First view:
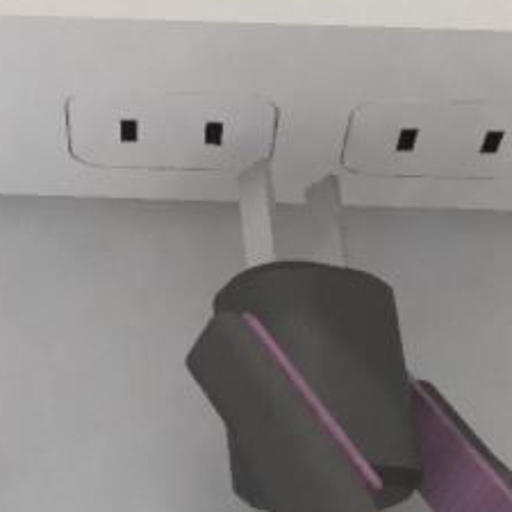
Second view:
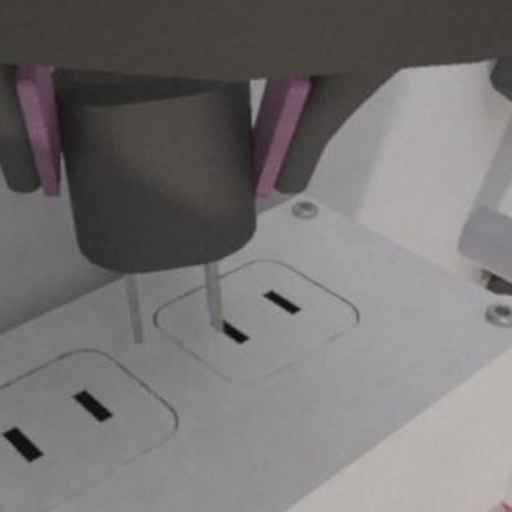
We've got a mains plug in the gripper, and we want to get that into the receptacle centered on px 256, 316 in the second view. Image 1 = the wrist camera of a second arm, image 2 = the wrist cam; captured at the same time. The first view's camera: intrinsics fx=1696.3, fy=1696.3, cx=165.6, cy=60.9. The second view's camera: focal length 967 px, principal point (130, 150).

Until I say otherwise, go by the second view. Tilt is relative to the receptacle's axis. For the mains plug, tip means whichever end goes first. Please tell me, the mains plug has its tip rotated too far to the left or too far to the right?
Too far to the right.

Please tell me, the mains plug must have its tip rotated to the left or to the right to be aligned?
To the left.

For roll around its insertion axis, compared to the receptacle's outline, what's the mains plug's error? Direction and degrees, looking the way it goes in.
Clockwise 33.0°

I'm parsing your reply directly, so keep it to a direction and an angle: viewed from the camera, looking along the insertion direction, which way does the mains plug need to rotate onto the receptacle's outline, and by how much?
counterclockwise 33.0°
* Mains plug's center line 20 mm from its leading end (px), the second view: (165, 225)

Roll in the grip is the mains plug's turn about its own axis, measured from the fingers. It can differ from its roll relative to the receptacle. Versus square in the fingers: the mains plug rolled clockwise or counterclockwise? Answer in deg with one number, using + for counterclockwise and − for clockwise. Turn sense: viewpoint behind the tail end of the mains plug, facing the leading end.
6.6
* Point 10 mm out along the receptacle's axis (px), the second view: (260, 268)
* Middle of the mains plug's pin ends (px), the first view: (287, 173)
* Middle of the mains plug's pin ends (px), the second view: (176, 326)
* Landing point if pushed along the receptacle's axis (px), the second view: (175, 353)

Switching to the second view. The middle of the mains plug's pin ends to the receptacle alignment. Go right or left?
Right

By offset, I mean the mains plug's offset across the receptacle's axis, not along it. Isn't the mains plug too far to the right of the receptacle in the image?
No

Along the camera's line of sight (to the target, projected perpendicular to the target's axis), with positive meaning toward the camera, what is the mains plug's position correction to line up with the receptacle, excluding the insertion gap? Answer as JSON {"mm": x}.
{"mm": -11.5}
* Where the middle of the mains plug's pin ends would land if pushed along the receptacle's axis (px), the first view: (287, 139)
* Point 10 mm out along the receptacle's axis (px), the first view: (169, 192)
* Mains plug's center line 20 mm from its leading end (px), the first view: (304, 299)

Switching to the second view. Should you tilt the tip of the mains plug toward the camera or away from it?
toward

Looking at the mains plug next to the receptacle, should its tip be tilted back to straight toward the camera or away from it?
Its tip should be tilted back toward the camera.
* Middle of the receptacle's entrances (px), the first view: (171, 132)
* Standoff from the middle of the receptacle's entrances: 5.7 mm

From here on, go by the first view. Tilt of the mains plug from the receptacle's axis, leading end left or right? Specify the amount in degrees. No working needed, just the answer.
6.8 deg left

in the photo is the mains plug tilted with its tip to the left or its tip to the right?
left
